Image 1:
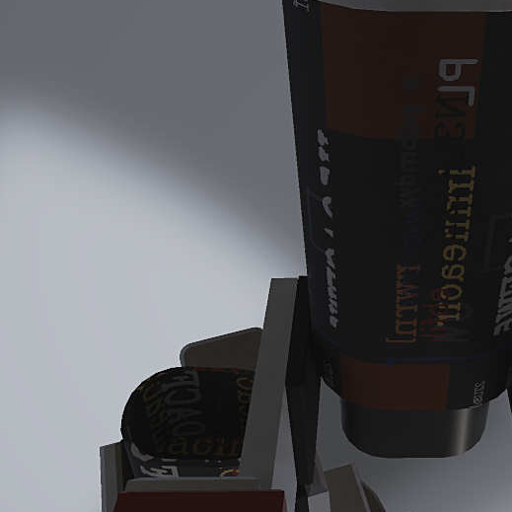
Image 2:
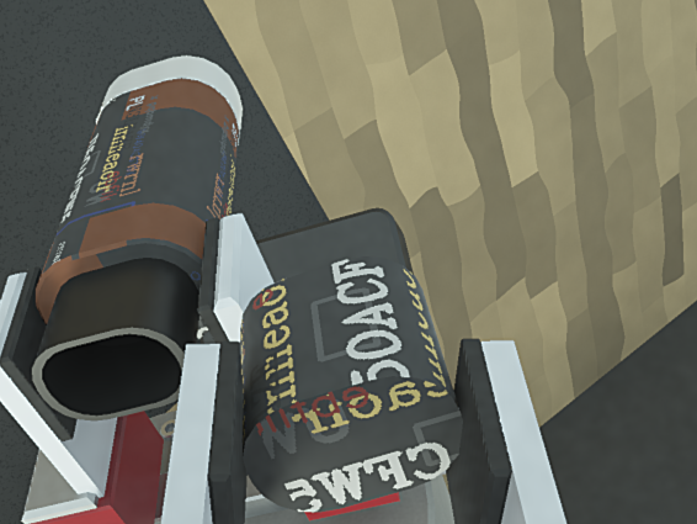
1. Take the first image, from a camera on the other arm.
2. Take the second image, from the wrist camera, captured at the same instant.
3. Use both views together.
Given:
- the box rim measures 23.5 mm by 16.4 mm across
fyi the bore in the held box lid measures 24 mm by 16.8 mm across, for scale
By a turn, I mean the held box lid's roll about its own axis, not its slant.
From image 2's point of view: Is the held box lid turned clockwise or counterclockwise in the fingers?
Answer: counterclockwise
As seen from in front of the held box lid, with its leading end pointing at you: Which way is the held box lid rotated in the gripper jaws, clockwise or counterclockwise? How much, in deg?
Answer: clockwise, 18°
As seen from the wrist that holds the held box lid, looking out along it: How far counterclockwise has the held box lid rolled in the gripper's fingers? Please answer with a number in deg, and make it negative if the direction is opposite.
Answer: 18
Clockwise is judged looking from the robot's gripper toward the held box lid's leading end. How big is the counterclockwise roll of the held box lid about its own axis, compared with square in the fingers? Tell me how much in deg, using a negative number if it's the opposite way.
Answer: 18
